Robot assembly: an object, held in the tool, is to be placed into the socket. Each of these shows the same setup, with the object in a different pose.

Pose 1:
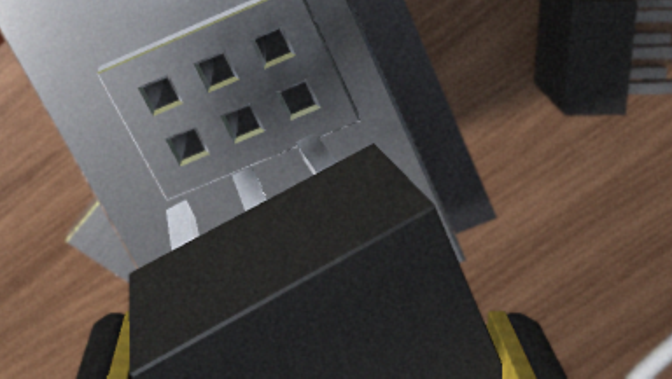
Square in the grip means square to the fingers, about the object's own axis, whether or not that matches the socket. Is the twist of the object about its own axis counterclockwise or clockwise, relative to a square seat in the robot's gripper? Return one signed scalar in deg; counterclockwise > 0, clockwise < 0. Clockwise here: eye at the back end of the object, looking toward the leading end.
24
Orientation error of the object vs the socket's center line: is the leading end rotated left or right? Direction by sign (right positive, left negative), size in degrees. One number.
-11
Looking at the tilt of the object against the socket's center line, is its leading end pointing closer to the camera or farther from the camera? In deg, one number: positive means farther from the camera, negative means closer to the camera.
8
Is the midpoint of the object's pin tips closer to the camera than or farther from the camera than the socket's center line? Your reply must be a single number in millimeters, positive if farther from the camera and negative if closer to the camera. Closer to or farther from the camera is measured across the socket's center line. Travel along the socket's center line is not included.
10.5
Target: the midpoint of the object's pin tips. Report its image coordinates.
(260, 209)
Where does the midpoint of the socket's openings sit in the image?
(229, 97)
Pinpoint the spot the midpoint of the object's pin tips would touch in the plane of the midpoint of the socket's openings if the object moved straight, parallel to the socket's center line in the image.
(261, 148)

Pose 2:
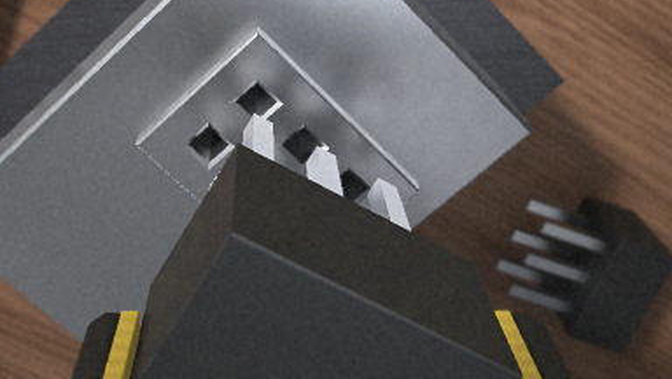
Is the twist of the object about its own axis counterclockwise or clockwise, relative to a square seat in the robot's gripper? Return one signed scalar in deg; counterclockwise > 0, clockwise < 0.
-29
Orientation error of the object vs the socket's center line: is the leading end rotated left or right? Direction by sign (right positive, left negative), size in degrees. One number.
0
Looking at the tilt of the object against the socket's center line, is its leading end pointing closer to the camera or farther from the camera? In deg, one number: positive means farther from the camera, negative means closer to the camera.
0
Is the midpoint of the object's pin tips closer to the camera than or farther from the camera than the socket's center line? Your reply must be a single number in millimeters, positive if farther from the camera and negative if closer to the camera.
-0.9
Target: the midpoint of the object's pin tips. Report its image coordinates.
(302, 187)
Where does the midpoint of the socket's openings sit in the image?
(278, 168)
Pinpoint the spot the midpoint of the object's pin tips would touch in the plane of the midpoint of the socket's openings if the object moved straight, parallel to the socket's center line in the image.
(300, 163)

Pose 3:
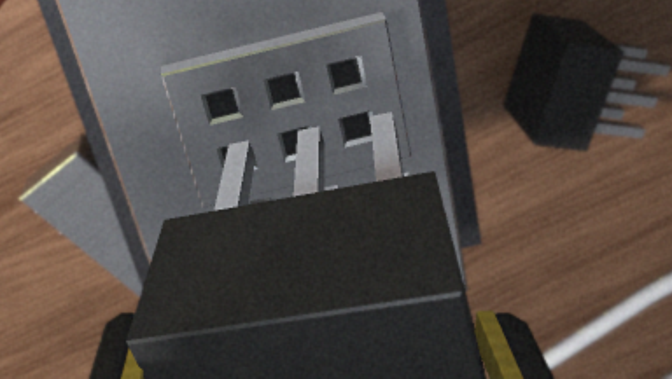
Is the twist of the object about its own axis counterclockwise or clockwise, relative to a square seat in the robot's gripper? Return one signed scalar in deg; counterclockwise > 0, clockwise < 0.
17
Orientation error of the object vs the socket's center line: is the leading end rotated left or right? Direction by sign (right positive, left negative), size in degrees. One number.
10
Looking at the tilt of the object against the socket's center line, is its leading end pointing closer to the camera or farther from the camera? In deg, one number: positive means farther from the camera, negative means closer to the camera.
0
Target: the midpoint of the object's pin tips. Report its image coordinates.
(320, 166)
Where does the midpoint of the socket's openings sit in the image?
(291, 117)
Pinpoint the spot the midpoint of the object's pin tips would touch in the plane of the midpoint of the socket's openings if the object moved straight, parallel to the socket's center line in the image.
(306, 114)

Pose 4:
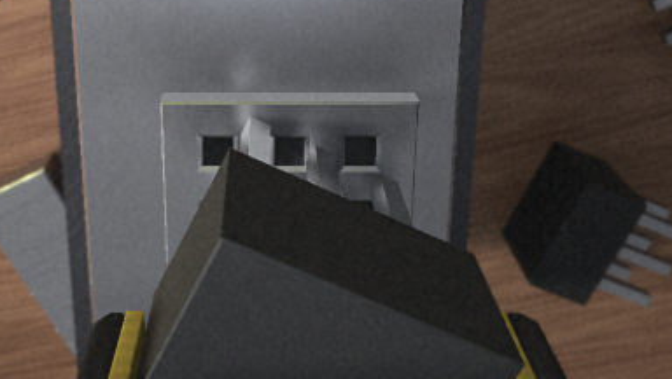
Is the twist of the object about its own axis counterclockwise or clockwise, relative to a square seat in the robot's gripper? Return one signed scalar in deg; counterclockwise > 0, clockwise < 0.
-26
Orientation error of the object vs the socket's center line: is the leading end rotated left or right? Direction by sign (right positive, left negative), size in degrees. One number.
0
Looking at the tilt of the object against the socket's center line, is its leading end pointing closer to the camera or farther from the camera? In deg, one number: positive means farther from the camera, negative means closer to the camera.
0
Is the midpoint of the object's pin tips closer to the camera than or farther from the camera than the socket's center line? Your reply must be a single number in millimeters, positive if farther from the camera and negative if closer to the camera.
0.4
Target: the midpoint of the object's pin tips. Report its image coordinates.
(304, 187)
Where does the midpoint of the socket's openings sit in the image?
(288, 185)
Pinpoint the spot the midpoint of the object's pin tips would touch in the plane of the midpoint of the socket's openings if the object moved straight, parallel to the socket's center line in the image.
(304, 186)

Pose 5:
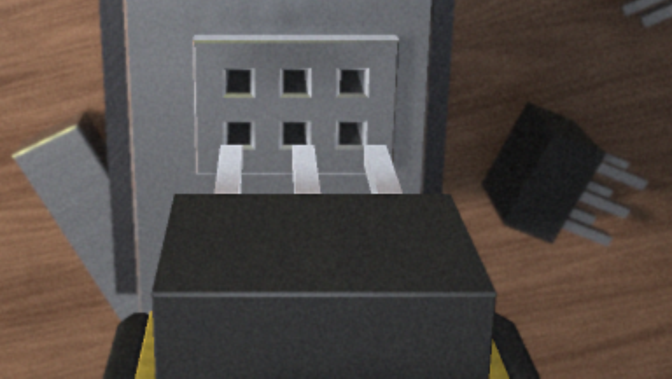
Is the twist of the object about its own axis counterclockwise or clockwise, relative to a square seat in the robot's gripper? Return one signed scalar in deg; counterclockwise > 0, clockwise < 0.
0
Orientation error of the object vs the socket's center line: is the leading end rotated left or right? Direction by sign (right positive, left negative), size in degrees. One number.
0
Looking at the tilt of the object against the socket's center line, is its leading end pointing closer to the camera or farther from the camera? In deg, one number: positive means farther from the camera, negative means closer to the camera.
0
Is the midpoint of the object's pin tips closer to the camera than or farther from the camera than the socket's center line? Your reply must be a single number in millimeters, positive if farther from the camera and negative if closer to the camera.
0.0
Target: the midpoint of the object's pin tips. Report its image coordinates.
(302, 187)
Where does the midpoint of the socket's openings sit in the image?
(295, 109)
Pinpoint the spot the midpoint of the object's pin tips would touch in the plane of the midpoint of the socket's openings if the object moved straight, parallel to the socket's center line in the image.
(295, 109)

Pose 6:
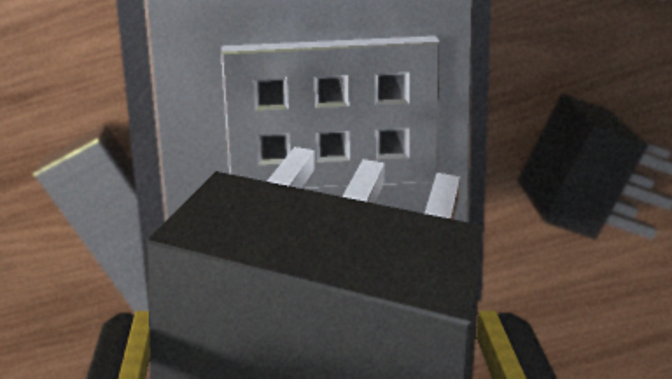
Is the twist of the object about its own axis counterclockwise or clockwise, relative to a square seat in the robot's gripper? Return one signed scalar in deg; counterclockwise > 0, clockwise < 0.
-1
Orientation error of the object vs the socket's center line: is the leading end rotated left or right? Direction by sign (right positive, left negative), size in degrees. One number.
20
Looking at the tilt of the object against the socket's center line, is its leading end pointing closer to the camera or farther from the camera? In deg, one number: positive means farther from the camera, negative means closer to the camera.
10
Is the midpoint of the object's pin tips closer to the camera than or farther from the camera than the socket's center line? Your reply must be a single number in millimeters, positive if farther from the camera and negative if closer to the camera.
4.3
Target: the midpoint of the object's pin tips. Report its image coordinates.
(371, 204)
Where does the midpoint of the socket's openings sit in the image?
(332, 119)
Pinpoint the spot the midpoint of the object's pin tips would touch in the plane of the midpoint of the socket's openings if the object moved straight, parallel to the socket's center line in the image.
(353, 134)

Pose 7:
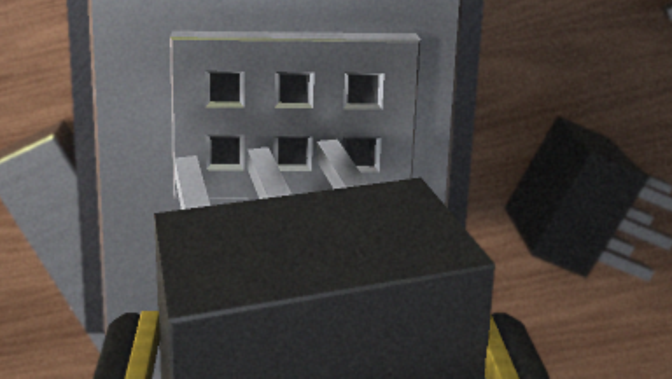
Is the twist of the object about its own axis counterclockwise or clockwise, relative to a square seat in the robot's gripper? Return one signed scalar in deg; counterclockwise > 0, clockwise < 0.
0
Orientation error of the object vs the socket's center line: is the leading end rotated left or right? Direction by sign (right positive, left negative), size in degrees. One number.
-14
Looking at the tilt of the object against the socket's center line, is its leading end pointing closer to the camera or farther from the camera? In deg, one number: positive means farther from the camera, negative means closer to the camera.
-1
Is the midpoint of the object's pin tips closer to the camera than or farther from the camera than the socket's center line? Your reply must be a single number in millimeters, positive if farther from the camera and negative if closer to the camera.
9.2
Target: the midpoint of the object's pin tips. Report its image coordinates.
(258, 190)
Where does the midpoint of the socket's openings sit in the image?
(293, 122)
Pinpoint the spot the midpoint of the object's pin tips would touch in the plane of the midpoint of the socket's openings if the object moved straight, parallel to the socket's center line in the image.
(259, 169)

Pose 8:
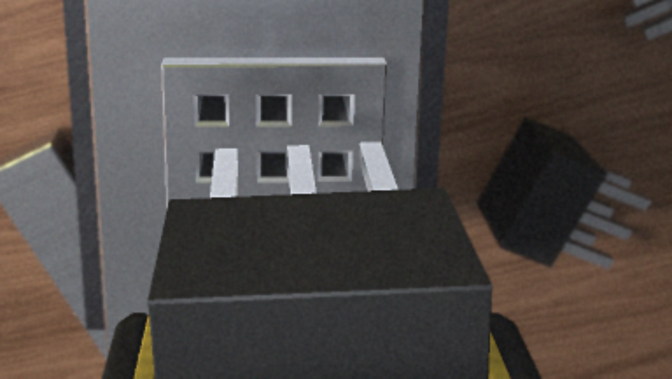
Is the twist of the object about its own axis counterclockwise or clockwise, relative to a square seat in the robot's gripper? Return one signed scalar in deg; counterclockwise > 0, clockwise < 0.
2
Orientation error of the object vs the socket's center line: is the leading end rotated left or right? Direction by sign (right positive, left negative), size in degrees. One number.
0
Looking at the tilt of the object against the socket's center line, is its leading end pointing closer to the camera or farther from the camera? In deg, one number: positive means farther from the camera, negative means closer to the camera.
0
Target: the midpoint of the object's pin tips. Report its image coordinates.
(299, 187)
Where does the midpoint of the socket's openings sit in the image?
(274, 138)
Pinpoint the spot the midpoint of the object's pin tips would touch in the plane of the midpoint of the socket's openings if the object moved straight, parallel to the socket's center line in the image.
(294, 138)
